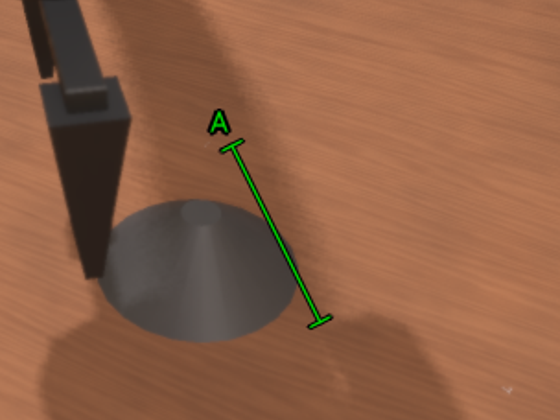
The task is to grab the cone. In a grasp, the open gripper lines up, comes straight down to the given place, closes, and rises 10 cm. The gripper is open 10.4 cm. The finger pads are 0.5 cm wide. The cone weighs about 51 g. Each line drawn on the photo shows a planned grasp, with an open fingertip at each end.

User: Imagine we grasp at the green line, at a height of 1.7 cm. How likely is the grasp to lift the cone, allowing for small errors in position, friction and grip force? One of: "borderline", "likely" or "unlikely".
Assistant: unlikely
